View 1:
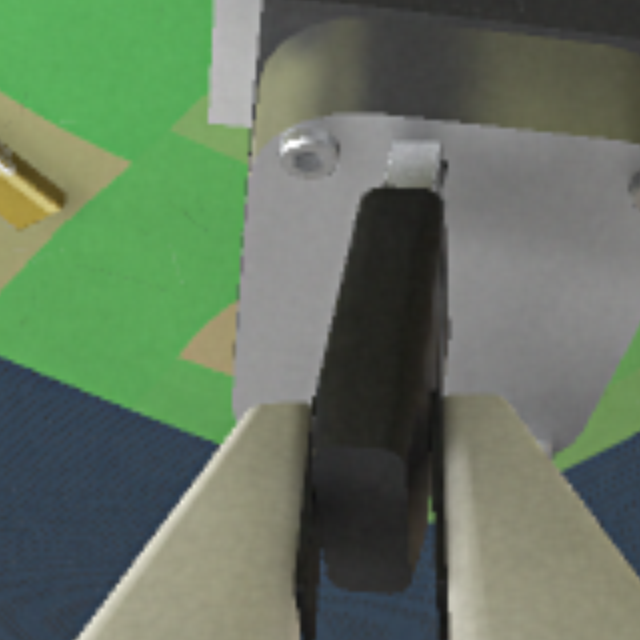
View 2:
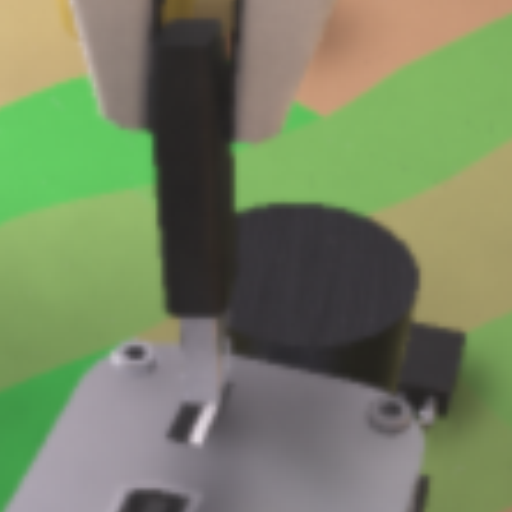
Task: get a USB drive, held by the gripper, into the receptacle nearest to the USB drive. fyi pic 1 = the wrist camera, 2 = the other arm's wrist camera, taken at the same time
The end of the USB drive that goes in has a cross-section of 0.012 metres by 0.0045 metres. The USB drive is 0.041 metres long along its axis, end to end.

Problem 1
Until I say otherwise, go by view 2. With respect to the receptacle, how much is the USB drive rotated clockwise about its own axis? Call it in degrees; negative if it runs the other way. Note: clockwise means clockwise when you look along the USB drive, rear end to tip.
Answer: -11
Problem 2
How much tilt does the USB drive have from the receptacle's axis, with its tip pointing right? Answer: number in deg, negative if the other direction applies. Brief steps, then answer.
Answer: Tip at [208, 383]
30 mm back along its center line: [194, 139]
If it were straight, that would be at [207, 173]
The difference has a component of 12.9 px left
At about 8.99 px/mm, that's 12.9 / 8.99 = 1.4 mm
Its rear end leans asin(1.4 / 30) = 3° that way, so its tip points right
So: +3
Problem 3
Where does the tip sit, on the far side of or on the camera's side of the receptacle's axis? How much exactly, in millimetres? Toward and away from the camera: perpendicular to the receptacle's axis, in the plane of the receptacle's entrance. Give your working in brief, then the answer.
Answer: View 2: tip at [208, 383], receptacle at [200, 410]
View 1: tip at [418, 194], receptacle at [412, 200]
Let g be the gap along the axis, d the offset away from view 2's camera, and s the offset to the right in view 2
s ≈ 1.1 mm
In view 2 it looks 3.4 mm out along the axis: 0.74 g + 0.67 d = 3.4
In view 1 it looks -0.5 mm out along the axis: 0.77 g - 0.63 d - 0.11 s = -0.5
Solving: g = 1.9 mm, d = 3.0 mm
So: far side, 3.0 mm
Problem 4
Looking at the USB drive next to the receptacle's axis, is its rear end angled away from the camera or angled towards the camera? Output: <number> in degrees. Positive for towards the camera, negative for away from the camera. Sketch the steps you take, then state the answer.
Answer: If it were straight, the USB drive would be seen about 49° from end-on
It's seen about 66° from end-on
Its rear end leans 66 - 49 = 17° away from the camera, so its tip points towards the camera
So: -17
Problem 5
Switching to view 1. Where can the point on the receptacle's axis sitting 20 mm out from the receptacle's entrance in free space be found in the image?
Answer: [412, 373]
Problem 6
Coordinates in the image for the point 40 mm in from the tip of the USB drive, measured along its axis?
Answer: [366, 509]
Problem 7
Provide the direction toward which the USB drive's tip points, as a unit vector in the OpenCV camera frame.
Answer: [0.10, -0.56, 0.82]
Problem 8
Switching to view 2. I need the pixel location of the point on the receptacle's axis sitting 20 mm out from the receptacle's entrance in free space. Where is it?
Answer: [198, 280]
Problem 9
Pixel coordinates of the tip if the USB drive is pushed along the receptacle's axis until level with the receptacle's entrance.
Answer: [208, 394]
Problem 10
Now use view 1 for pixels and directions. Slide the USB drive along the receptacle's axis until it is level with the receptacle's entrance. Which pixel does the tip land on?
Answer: [418, 179]
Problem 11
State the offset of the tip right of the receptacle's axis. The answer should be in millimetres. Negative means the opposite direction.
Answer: +0.6
